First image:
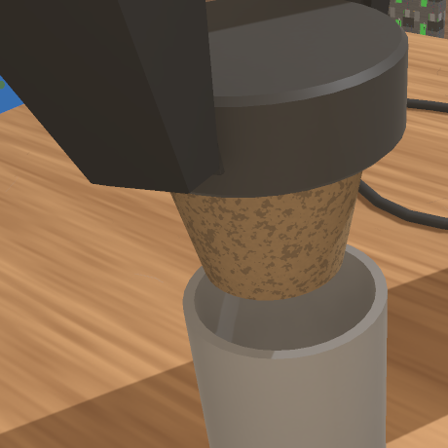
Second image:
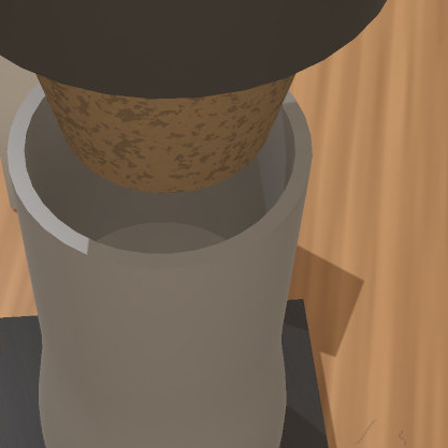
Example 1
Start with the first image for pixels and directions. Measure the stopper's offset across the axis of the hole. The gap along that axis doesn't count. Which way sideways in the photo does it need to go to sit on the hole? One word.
right
